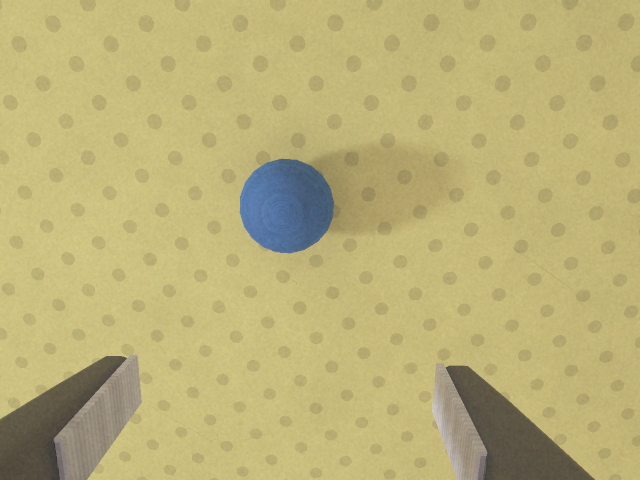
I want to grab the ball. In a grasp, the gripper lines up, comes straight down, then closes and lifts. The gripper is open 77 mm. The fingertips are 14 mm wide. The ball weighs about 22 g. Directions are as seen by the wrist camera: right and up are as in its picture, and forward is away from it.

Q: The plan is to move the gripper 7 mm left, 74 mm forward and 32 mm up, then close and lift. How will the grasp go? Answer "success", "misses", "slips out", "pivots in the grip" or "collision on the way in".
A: slips out

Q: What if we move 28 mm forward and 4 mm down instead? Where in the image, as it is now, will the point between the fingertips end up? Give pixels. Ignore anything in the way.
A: (292, 364)

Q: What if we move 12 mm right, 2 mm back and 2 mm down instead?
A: (333, 394)
